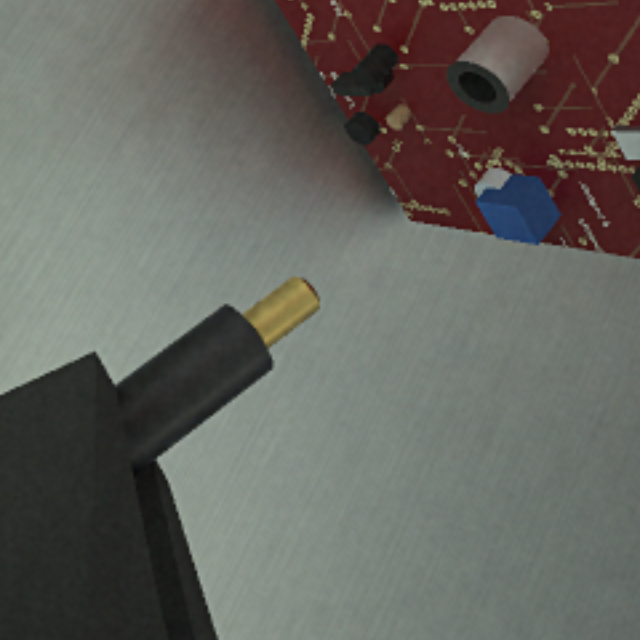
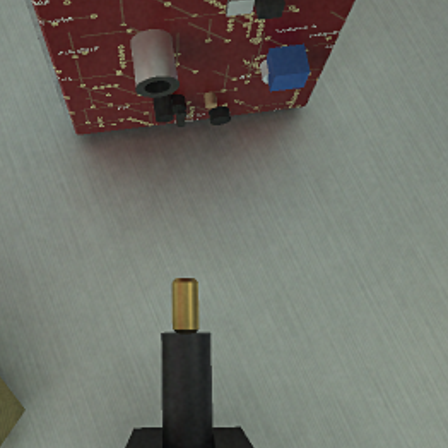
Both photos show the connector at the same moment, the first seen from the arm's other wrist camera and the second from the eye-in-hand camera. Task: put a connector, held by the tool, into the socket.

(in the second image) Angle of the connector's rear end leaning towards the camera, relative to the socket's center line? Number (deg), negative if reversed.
-8.5
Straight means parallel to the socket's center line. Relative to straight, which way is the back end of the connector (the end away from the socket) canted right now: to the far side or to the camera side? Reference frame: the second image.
Far side
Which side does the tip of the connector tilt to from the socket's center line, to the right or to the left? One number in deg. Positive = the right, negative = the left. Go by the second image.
7.1
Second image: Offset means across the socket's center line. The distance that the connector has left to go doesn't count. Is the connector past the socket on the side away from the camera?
No
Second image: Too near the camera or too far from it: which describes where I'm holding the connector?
Too near the camera.
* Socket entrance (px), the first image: [477, 87]
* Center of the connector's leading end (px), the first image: [309, 290]
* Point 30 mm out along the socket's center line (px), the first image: [363, 218]
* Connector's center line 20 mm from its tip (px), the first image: [194, 376]
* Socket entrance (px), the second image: [157, 87]
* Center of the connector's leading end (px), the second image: [184, 278]
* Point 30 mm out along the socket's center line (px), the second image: [175, 213]
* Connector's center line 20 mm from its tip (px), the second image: [186, 378]
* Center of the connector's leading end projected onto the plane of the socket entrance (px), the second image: [157, 84]
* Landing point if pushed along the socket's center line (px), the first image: [485, 87]
